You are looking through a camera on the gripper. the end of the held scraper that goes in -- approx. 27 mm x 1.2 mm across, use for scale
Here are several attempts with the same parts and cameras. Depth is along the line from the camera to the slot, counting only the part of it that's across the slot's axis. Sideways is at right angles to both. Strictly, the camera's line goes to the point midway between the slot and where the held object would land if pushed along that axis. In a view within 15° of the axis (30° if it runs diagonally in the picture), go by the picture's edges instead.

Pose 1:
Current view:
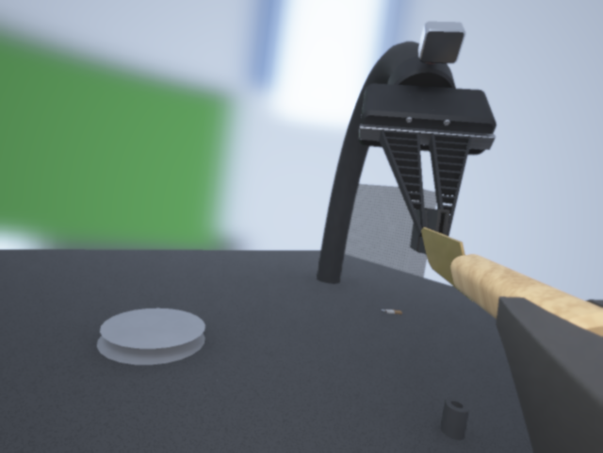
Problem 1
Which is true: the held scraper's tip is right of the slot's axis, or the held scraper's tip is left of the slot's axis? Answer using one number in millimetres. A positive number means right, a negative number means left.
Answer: -10.5

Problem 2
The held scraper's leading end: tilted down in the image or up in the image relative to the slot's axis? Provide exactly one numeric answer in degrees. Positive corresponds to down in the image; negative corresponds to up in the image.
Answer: -3

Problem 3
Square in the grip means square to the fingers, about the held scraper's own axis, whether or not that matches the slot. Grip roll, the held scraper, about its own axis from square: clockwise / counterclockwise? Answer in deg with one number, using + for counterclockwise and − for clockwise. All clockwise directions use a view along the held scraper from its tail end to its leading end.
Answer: 13

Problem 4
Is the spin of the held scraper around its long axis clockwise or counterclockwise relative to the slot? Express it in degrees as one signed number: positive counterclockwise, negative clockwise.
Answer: 20

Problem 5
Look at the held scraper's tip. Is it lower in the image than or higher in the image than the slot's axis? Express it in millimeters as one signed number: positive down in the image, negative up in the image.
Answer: 7.8

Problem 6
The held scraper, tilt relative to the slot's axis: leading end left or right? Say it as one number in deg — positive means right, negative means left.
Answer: -2
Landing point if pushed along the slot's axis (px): (424, 245)

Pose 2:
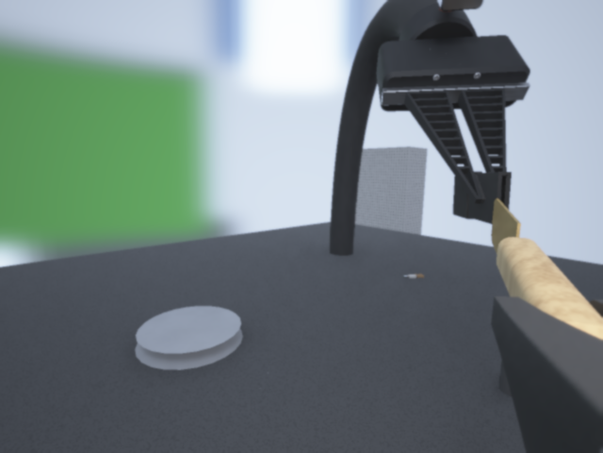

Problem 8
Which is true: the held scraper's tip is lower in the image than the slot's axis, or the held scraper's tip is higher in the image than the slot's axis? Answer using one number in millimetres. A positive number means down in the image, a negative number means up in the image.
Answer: 12.6

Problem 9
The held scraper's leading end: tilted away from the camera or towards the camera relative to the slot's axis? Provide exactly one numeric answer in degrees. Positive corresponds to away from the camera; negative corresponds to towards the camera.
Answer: 15

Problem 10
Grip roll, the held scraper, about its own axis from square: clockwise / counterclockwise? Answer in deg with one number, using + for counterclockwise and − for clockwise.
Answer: 1

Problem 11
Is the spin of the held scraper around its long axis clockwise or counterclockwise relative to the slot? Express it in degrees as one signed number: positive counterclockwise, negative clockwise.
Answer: 0

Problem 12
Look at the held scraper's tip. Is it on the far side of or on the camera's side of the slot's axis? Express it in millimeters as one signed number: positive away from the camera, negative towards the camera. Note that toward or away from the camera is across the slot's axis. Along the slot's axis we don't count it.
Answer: -3.9

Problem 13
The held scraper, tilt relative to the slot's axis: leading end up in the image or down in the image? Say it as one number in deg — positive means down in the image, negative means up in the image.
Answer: -9
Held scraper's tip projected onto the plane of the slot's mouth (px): (491, 217)

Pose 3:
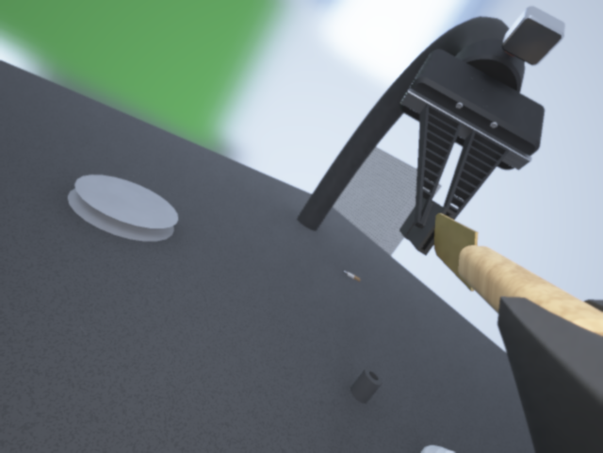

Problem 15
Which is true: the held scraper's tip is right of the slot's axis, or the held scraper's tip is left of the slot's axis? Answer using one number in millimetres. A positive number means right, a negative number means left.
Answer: -0.4

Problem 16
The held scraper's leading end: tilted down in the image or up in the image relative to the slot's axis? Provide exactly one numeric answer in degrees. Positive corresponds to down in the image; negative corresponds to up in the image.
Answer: 0

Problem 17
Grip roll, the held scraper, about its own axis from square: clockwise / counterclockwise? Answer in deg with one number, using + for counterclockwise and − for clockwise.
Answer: 0

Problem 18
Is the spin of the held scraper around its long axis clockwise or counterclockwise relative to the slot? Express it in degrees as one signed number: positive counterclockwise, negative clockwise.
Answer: 31

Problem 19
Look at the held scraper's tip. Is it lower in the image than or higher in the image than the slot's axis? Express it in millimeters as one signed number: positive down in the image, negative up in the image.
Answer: 0.0

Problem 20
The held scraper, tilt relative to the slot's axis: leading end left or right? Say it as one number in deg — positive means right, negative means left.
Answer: 0
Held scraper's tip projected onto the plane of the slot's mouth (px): (435, 232)

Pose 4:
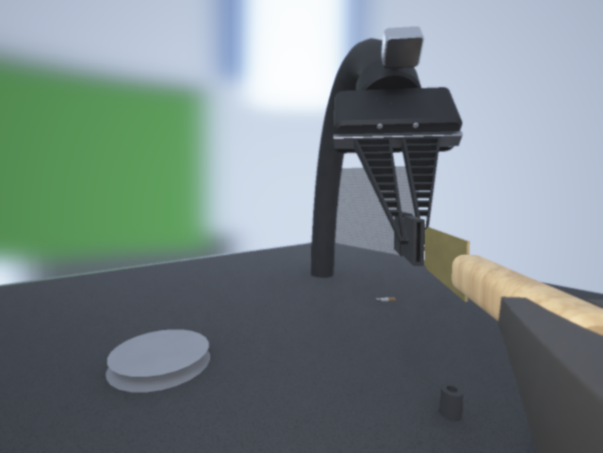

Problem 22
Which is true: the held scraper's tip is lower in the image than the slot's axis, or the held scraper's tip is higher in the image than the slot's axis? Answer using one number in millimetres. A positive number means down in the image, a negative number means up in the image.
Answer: 0.0

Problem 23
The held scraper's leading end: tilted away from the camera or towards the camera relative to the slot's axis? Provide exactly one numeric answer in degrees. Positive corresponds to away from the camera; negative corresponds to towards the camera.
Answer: 0

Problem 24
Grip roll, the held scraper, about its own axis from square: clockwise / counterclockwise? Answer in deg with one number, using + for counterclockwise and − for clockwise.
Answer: 0

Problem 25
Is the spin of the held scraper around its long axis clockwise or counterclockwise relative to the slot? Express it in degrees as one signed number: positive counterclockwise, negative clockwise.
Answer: 0

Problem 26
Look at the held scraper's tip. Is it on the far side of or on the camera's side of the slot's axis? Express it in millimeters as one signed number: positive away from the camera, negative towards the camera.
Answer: 0.0

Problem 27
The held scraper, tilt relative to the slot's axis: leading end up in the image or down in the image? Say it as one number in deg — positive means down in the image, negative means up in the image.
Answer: 0
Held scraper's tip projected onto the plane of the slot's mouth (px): (418, 242)
